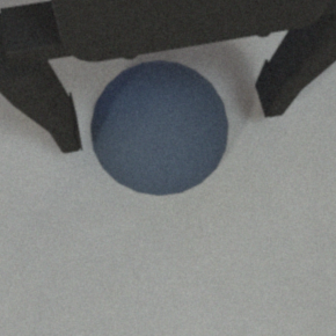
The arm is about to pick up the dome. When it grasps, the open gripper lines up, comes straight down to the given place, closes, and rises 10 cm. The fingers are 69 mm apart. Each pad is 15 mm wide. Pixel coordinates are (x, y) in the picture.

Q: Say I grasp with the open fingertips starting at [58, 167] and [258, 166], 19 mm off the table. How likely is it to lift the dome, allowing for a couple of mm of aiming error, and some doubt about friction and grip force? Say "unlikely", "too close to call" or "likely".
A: unlikely
